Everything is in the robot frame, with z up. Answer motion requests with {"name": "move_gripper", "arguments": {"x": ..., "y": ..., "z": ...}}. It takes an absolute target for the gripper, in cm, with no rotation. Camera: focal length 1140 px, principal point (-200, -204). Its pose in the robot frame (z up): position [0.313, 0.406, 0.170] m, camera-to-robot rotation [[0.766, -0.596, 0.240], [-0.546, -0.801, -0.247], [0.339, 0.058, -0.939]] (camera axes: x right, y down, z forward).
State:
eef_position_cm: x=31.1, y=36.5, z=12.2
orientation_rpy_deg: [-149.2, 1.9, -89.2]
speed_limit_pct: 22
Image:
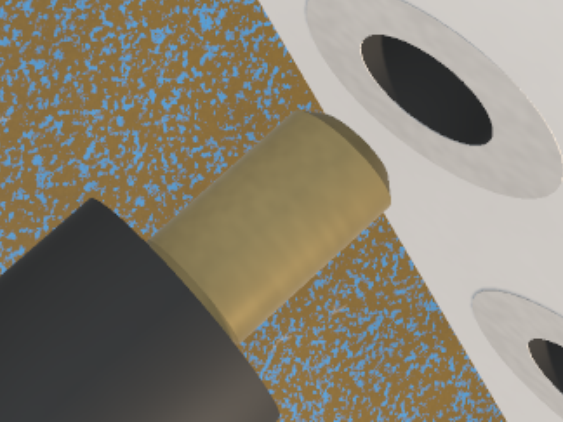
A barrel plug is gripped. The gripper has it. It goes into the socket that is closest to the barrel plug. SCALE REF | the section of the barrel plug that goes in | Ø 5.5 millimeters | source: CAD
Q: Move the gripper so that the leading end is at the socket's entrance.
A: {"name": "move_gripper", "arguments": {"x": 31.4, "y": 36.7, "z": 12.5}}
